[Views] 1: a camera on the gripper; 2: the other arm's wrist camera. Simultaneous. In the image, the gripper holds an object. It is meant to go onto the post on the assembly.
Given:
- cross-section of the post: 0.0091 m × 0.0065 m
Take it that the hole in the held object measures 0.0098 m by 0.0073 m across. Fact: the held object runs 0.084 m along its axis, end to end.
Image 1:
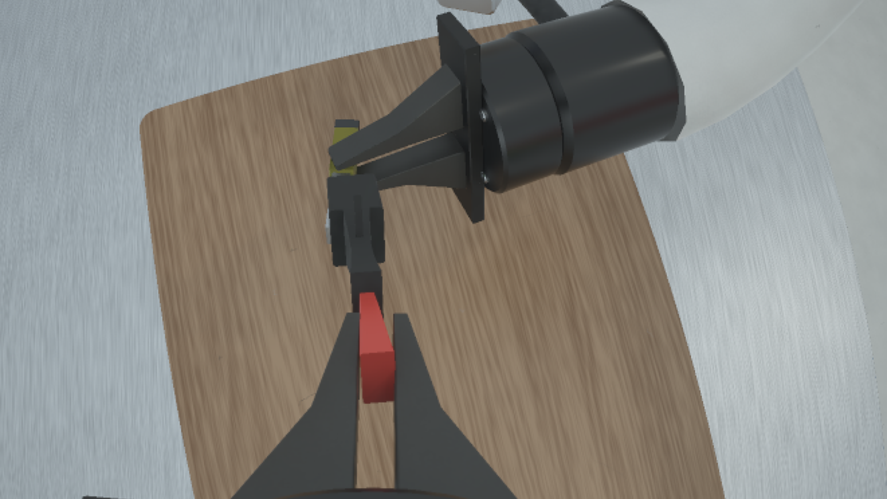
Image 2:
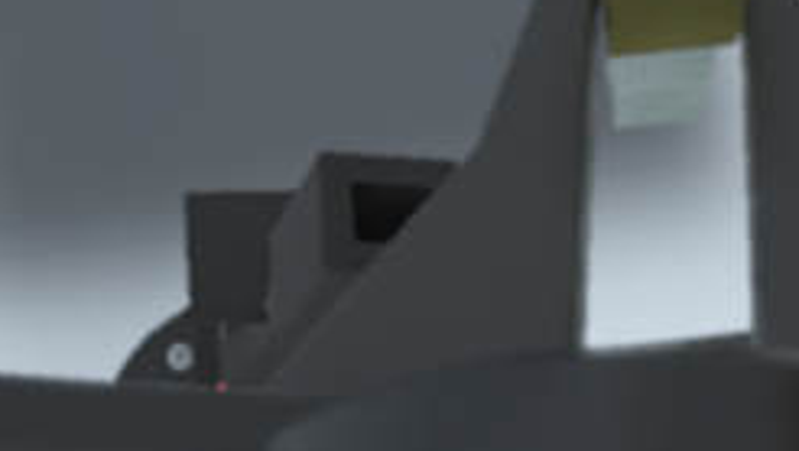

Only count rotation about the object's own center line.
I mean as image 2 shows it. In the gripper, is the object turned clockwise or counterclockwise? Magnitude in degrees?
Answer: clockwise, 2.2°
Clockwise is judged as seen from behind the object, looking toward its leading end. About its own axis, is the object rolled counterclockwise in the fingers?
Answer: yes
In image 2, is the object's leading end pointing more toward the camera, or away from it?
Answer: toward
